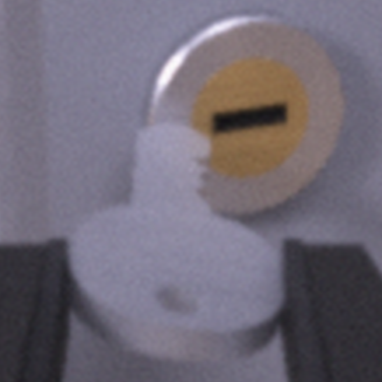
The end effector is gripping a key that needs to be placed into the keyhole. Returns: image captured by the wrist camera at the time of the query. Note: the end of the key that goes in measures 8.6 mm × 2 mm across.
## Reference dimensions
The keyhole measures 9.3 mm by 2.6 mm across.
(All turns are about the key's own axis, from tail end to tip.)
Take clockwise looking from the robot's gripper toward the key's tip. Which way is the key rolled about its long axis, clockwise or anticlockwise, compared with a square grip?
clockwise
